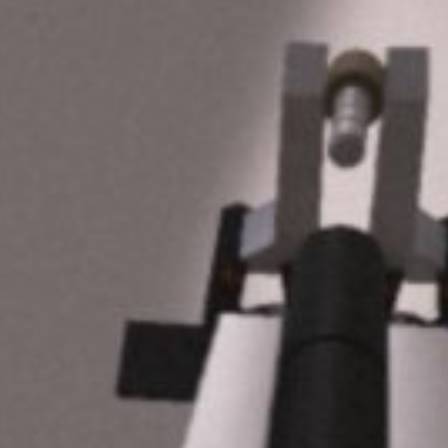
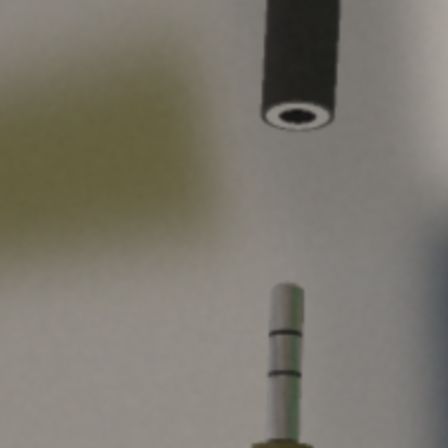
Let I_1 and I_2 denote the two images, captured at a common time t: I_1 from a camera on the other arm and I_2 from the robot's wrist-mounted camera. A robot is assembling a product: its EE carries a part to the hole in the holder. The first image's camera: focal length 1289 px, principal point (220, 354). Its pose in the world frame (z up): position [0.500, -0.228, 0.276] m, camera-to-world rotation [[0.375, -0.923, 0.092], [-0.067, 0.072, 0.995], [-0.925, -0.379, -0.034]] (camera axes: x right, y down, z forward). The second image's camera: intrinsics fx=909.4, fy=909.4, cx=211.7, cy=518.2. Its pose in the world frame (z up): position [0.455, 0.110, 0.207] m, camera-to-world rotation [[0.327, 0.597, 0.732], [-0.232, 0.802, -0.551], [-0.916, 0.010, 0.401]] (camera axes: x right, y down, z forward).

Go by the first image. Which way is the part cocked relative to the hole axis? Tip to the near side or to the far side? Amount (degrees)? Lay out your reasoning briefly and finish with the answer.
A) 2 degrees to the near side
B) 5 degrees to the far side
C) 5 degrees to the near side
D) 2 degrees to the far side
Tip at (346, 152)
50 mm back along its center line: (356, 73)
If it were straight, that would be at (353, 52)
The difference has a component of 21.0 px to the far side
At about 4.91 px/mm, that's 21.0 / 4.91 = 4.3 mm
Its back end leans asin(4.3 / 50) = 5° that way, so its tip points to the near side
So: C
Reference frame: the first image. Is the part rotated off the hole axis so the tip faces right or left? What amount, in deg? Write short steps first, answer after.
Tip at (346, 152)
50 mm back along its center line: (356, 73)
If it were straight, that would be at (353, 52)
The difference has a component of 5.0 px right
At about 5.09 px/mm, that's 5.0 / 5.09 = 1.0 mm
Its back end leans asin(1.0 / 50) = 1° that way, so its tip points left
So: left, 1 degree
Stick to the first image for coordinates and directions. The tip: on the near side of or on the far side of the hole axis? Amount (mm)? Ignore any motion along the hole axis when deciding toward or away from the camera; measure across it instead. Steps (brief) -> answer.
The first image: tip at (346, 152), hole at (340, 265)
The second image: tip at (287, 286), hole at (297, 116)
Let g be the gap along the axis, d the offset away from the first image's camera, and s the offset to the right in the first image
s ≈ -0.2 mm
In the first image it looks 18.4 mm out along the axis: 0.47 g - 0.88 d = 18.4
In the second image it looks 28.9 mm out along the axis: 0.93 g - 0.38 d = 28.9
Solving: g = 28.8 mm, d = -5.5 mm
So: near side, 5.5 mm
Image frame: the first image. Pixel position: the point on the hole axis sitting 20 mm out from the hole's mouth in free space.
(344, 206)
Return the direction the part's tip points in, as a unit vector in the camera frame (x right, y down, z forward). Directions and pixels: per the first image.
[-0.13, 0.45, -0.88]
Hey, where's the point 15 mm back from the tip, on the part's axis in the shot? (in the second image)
(285, 365)
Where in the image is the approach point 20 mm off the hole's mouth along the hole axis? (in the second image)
(291, 229)
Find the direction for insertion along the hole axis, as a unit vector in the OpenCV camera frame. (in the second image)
[0.05, -1.00, -0.03]
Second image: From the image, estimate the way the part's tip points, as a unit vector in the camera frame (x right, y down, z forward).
[0.04, -1.00, 0.05]
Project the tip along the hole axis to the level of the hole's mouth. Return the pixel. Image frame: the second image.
(295, 128)
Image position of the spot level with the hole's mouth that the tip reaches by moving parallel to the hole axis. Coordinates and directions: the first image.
(340, 231)
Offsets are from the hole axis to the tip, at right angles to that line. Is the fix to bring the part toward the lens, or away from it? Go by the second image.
Toward the lens, 5.5 mm.
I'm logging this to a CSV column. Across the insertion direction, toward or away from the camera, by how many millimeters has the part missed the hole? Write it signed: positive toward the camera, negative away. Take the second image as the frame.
-5.5
